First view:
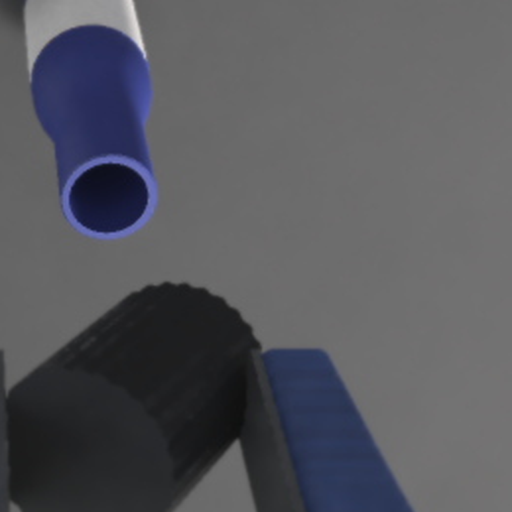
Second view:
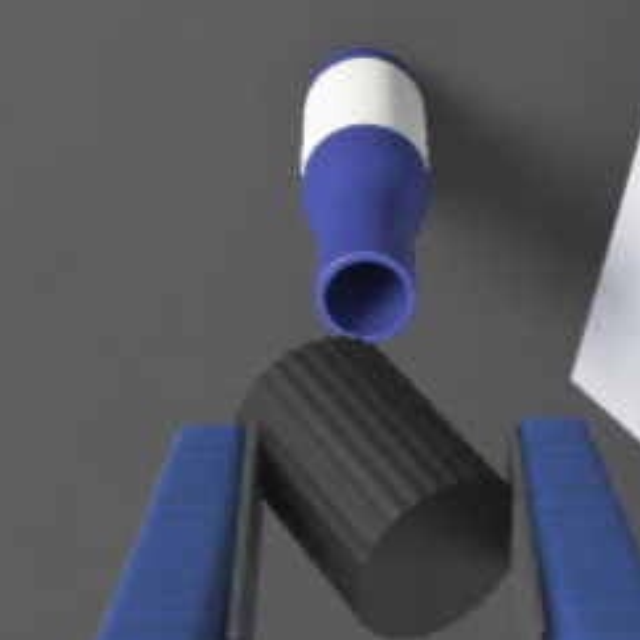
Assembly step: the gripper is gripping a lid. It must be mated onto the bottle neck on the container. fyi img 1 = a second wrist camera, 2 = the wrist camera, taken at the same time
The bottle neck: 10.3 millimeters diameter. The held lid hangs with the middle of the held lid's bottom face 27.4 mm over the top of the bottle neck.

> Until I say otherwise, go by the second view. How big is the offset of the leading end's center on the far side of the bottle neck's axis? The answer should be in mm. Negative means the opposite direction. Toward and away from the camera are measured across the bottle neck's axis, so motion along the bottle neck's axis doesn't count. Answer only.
-2.2
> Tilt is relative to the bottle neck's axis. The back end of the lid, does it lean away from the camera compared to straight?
Yes
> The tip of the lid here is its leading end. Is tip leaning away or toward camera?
toward
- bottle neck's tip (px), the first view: [108, 198]
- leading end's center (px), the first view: [181, 366]
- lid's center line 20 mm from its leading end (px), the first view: [88, 454]
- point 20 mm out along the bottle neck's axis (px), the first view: [125, 300]
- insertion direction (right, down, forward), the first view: [0.00, -0.59, 0.81]
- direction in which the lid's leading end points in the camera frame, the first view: [0.49, -0.37, 0.79]
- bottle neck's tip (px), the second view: [366, 298]
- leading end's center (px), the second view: [313, 413]
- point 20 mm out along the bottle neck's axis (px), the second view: [366, 395]
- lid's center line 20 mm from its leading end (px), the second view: [431, 549]
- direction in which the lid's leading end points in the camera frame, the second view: [-0.51, -0.56, 0.65]
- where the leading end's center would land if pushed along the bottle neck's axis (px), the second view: [318, 278]
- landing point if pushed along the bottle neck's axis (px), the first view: [151, 217]
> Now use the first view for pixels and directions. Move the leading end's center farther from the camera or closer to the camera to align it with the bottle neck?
closer
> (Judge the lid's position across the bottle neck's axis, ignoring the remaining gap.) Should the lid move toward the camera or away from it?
toward
